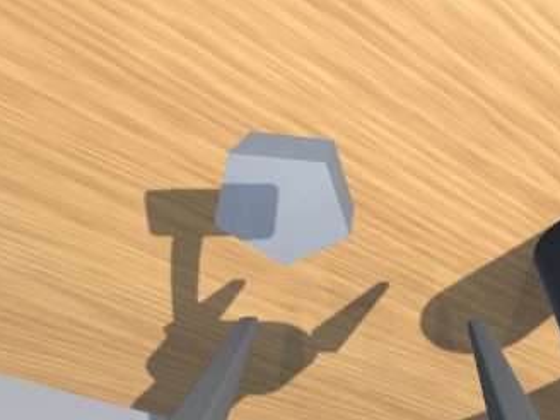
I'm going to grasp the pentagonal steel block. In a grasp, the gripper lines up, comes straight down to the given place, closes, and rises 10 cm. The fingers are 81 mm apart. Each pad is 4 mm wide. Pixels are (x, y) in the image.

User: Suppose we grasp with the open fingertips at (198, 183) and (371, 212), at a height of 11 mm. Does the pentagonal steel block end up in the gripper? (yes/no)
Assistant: yes
